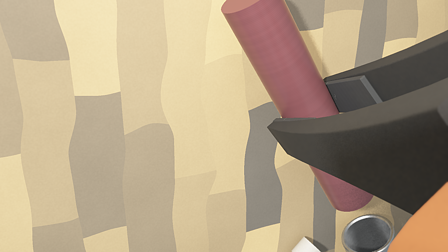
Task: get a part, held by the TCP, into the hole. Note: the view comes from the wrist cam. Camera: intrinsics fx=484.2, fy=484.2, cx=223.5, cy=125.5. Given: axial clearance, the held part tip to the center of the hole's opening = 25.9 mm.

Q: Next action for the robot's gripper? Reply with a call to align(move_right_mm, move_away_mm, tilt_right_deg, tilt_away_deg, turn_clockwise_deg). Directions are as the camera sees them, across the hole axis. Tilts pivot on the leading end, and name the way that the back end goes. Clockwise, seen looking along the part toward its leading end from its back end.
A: align(-0.9, -0.3, 3, 2, 0)

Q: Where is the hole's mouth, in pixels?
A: [366, 233]

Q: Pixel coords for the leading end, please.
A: [351, 193]

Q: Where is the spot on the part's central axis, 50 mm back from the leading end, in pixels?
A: [306, 107]

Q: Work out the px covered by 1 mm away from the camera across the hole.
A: 1.7

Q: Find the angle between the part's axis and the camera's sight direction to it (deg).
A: 46°

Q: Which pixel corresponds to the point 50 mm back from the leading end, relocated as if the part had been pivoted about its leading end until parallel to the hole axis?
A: [312, 102]

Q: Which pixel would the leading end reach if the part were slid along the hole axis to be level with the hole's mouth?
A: [368, 232]
